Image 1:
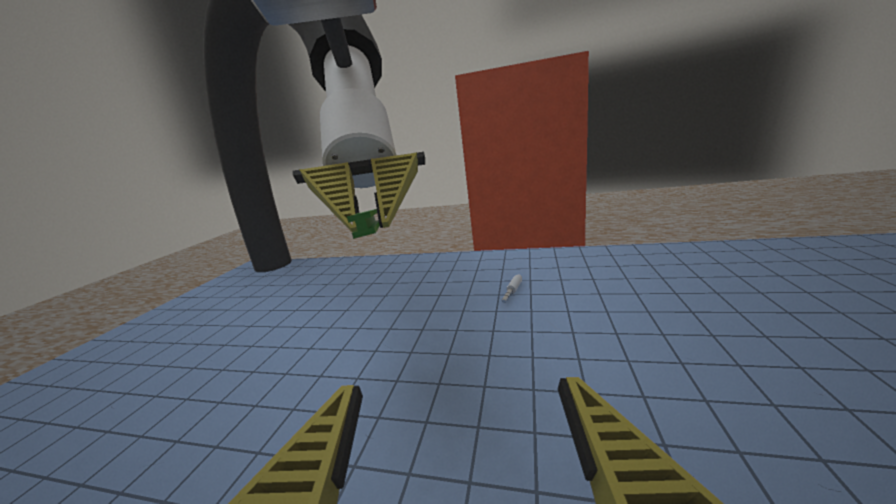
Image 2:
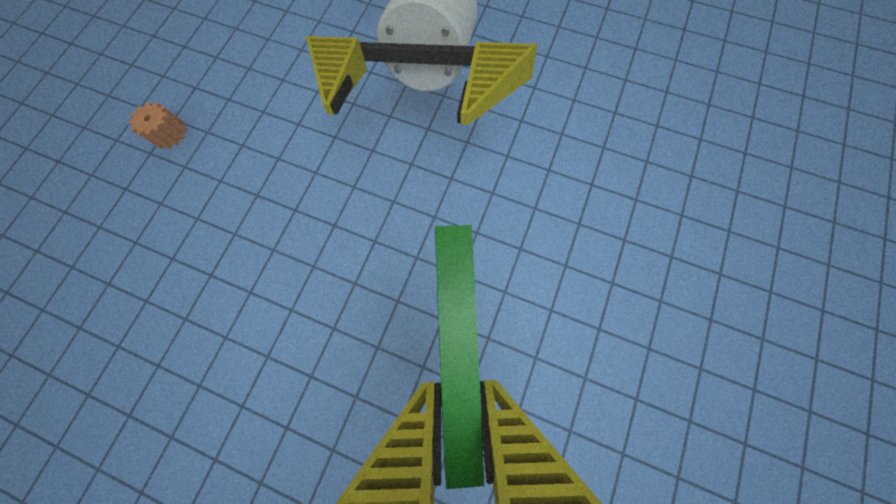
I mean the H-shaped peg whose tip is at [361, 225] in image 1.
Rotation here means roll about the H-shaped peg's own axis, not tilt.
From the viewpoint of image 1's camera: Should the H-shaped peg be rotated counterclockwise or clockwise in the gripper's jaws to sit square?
clockwise
